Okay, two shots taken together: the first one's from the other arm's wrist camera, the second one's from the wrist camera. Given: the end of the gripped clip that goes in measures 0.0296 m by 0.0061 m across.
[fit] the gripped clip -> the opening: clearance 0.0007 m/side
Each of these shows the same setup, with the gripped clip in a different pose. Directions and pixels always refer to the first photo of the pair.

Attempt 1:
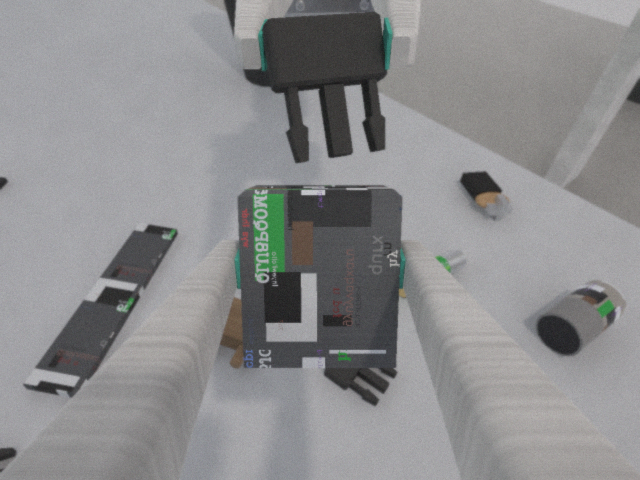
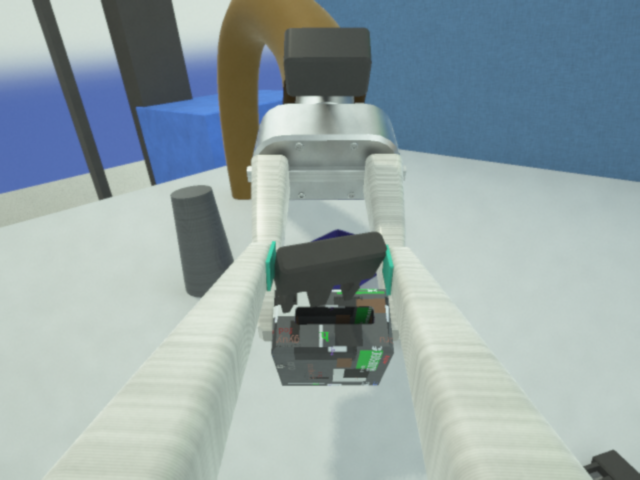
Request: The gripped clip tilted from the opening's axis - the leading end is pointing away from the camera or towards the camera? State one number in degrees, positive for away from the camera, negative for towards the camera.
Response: -2
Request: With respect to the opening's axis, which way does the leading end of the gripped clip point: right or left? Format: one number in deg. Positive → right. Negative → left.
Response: 9
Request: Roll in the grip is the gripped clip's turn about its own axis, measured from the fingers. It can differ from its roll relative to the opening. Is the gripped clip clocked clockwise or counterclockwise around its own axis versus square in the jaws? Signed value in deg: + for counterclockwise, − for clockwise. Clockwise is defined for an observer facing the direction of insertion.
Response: 18
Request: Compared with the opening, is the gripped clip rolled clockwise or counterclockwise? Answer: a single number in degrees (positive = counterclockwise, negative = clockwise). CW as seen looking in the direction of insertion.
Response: 15
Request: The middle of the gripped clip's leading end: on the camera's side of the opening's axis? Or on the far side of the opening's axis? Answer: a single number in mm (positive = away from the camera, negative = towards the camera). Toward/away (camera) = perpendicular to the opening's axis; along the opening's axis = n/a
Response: -3
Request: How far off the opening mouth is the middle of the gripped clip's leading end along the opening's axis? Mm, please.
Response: 9 mm

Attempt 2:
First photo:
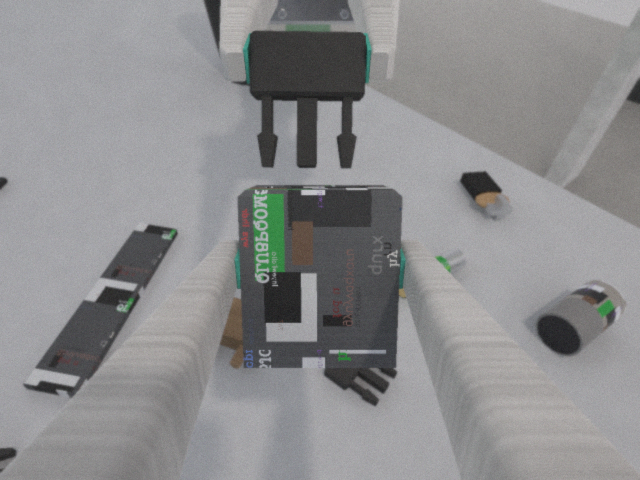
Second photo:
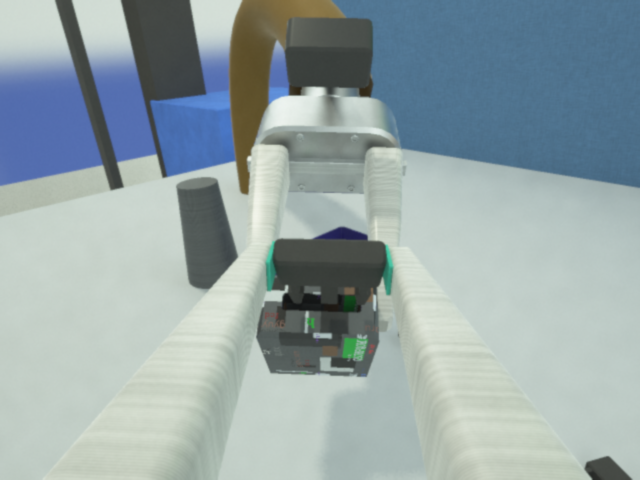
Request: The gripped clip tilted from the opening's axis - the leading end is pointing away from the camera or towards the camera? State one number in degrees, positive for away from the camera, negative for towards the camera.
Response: -4
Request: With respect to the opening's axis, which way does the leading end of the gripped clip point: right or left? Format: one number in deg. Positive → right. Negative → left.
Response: -1
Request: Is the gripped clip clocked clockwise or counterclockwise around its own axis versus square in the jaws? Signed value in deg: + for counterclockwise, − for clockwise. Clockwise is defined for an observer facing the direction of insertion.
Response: 0
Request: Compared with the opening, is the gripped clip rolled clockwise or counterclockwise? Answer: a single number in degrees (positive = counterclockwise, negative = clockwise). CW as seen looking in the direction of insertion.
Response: 0
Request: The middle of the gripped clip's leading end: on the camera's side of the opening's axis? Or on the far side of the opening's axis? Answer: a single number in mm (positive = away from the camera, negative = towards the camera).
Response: 0
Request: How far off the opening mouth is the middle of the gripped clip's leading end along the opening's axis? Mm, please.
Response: 6 mm

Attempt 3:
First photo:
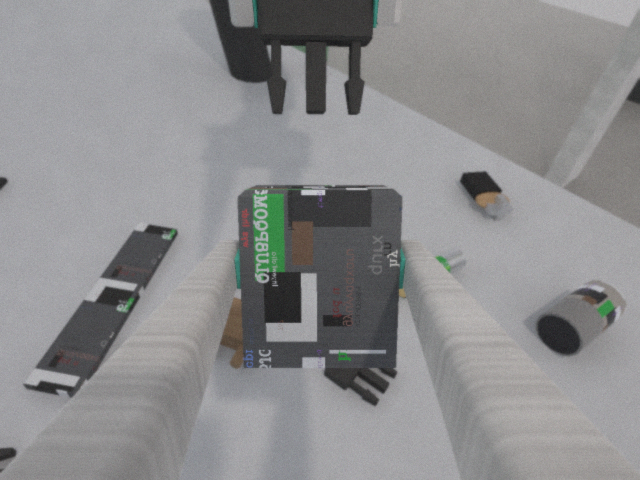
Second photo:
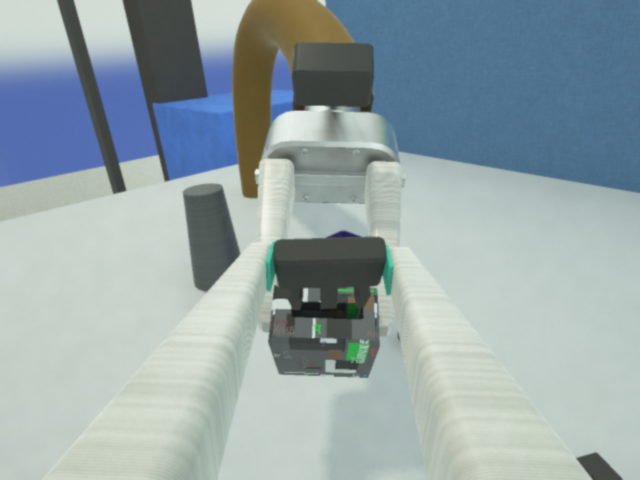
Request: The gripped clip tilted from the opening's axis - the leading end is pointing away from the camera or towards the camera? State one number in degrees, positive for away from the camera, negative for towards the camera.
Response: 0
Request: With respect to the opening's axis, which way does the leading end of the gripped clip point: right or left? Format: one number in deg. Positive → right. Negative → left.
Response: 0
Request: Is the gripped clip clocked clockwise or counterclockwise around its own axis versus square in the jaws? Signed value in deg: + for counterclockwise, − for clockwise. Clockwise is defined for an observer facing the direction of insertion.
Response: 4
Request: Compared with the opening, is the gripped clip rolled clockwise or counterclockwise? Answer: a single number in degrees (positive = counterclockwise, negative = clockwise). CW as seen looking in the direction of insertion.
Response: 4
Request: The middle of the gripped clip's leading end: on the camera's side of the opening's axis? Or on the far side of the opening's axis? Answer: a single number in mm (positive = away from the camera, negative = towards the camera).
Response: 6
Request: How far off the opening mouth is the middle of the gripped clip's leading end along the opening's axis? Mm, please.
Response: 22 mm

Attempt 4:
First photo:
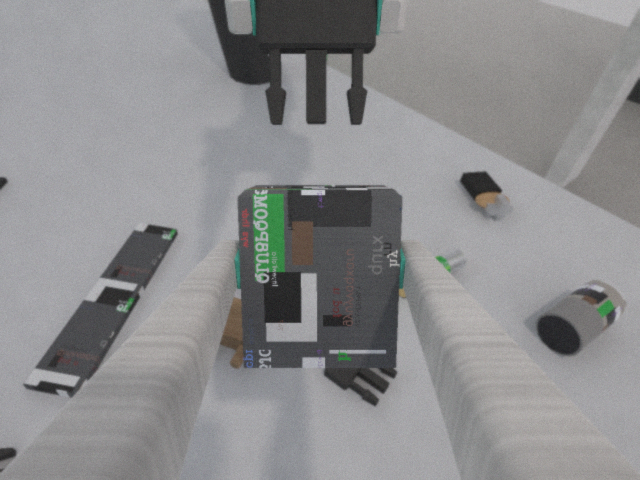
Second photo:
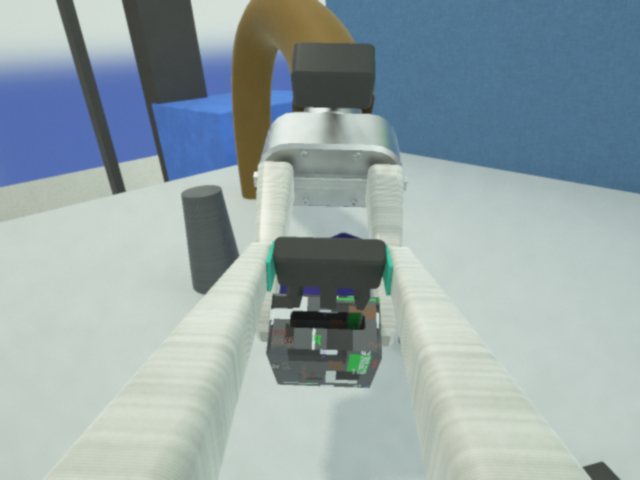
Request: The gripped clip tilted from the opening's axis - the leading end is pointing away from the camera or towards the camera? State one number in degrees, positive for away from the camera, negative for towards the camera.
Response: 0
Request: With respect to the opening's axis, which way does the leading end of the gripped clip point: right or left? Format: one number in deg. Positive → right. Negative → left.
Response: 0
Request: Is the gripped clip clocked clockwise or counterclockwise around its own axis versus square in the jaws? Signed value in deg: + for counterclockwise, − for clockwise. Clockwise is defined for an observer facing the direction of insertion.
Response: 0
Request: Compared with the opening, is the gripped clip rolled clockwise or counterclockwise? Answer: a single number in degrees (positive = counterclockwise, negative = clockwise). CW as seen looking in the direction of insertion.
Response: 0
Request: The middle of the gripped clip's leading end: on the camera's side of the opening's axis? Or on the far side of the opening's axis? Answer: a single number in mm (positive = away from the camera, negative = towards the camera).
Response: 0
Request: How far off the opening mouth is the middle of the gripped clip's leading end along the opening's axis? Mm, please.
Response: 19 mm

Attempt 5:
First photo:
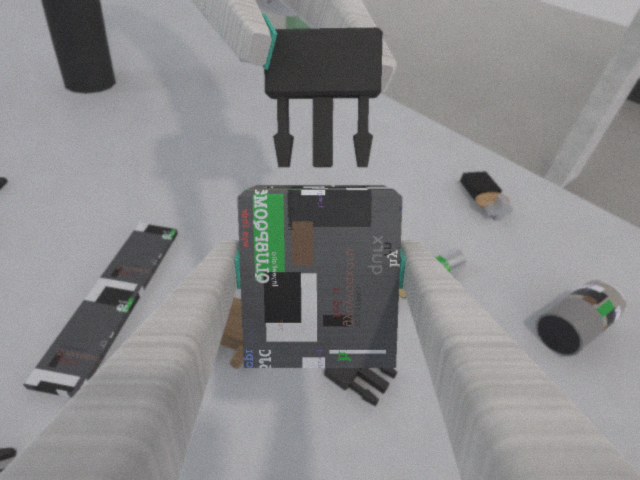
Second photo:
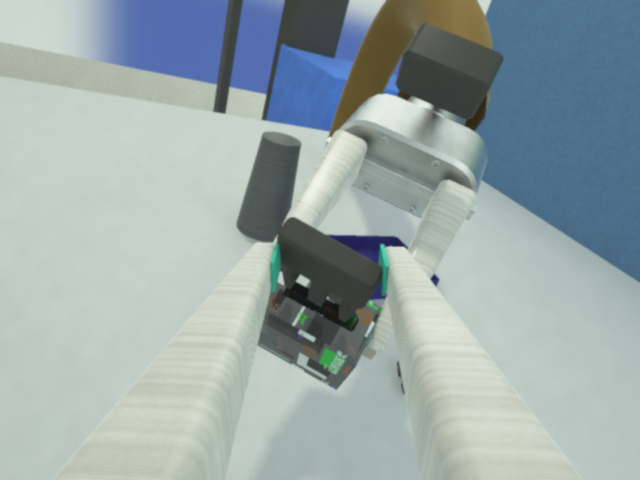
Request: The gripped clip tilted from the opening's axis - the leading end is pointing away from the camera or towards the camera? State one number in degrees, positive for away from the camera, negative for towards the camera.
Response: 0
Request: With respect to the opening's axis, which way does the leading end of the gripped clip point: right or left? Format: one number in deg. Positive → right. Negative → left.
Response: 0
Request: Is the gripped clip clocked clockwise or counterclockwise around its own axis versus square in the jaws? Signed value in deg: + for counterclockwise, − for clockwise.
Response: -28
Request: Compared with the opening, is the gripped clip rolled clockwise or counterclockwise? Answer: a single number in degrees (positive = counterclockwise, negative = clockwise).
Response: -3
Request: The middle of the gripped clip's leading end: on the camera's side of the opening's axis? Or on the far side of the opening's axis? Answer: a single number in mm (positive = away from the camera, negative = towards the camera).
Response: 0
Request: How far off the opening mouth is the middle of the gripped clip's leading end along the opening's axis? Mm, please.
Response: 6 mm

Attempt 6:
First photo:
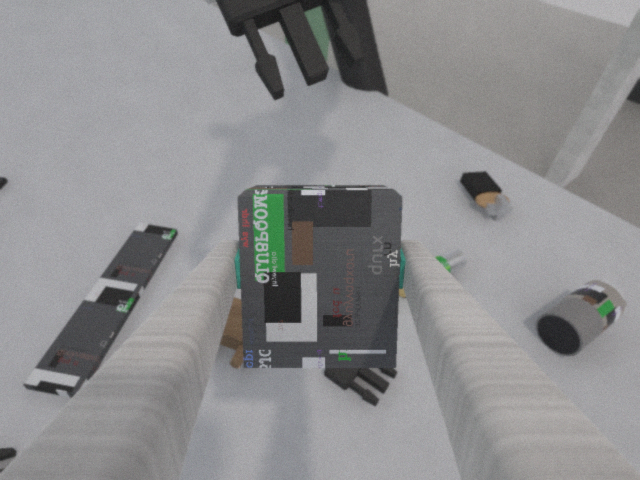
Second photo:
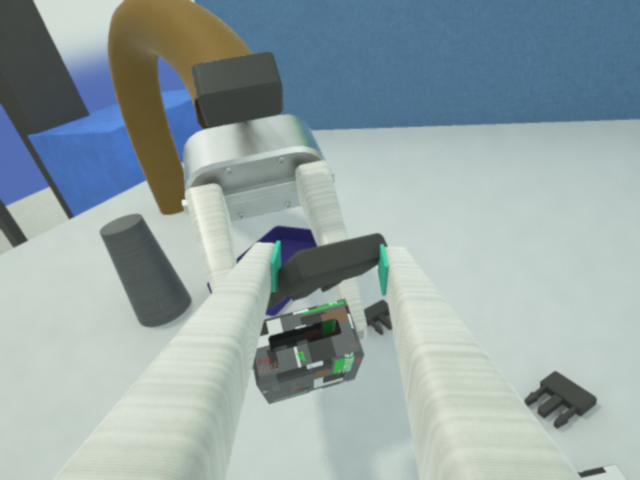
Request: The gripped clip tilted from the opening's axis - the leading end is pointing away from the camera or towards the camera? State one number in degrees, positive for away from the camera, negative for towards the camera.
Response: -11
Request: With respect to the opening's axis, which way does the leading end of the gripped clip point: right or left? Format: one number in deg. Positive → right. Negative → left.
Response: 24
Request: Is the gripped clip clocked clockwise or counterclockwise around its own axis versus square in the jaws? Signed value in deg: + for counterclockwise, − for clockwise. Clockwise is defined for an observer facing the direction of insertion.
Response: 26
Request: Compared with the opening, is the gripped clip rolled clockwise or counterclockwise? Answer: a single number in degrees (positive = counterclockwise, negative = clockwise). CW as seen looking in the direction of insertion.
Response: 9
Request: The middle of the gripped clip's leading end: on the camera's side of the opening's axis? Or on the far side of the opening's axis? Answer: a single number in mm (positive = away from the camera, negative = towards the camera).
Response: -8
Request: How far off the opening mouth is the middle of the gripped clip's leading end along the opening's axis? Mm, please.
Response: 30 mm
